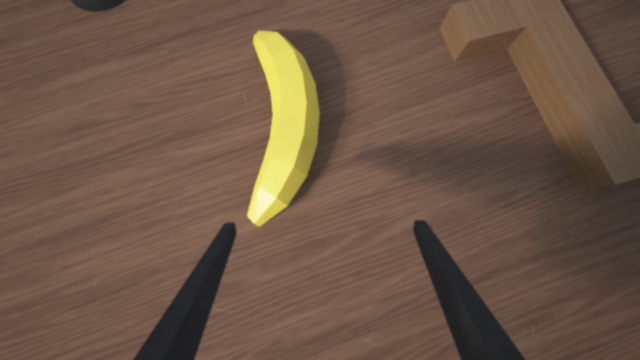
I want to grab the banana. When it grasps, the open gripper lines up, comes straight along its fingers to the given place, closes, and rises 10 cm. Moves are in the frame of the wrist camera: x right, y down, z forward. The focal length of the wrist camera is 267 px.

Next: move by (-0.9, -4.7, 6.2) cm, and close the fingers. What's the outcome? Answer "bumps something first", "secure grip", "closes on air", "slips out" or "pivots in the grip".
secure grip

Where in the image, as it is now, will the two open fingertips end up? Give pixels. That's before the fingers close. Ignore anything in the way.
(252, 135) and (364, 133)

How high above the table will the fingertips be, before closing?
1.0 cm
